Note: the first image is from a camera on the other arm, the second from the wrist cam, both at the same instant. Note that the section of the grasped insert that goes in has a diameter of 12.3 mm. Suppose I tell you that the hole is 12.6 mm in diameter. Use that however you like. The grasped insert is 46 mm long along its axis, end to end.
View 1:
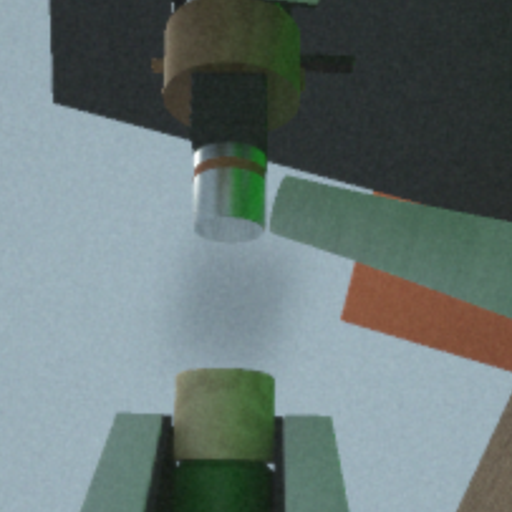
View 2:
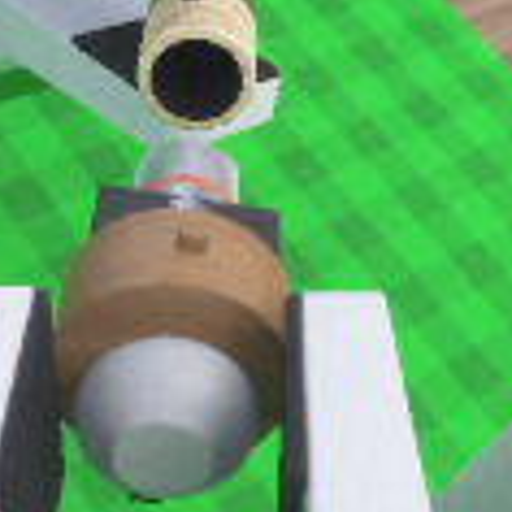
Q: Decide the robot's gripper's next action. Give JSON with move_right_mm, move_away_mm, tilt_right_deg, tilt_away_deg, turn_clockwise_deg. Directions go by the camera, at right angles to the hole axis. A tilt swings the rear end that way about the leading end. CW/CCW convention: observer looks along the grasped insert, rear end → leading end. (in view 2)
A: {"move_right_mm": 0.0, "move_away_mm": 0.0, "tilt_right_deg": 0, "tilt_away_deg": 0, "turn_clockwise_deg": 0}
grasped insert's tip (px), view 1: [228, 230]
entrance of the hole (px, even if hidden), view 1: [225, 376]
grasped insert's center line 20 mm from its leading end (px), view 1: [231, 120]
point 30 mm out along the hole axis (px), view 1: [229, 201]
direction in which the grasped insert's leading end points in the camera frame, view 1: [-0.01, 0.98, -0.18]
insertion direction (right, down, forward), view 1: [-0.01, 0.98, -0.18]
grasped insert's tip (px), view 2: [187, 180]
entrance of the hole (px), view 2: [196, 80]
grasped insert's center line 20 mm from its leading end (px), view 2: [178, 283]
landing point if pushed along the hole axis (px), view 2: [196, 80]
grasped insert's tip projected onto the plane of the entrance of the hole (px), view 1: [225, 376]
